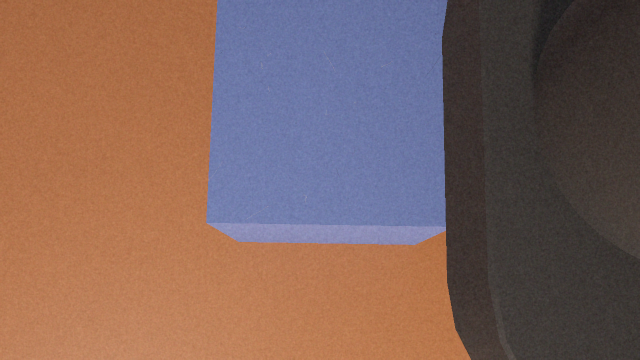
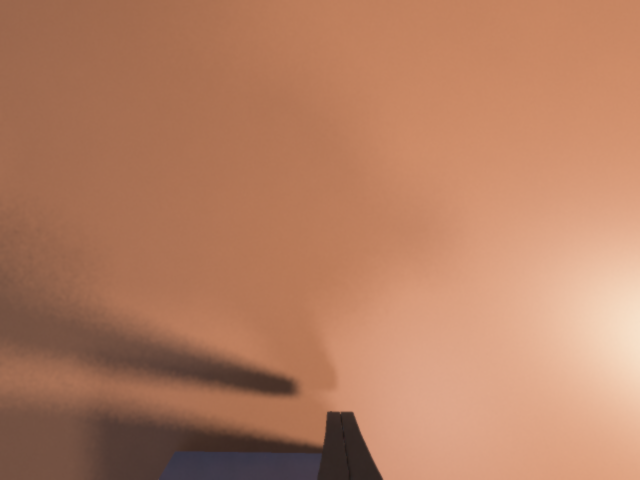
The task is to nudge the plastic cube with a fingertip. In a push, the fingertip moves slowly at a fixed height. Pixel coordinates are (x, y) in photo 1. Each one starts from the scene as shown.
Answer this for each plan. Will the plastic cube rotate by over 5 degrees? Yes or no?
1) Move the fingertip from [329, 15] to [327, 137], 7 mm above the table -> No
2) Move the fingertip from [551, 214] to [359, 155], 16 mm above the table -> No
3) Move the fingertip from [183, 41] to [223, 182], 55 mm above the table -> Yes
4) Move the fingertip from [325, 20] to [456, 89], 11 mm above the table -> Yes
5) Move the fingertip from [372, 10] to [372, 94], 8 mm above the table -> Yes
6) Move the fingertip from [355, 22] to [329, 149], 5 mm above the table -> No
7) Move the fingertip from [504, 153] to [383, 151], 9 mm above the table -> No
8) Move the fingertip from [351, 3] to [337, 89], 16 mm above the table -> No
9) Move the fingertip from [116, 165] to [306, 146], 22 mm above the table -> No
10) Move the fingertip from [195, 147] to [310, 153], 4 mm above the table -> No
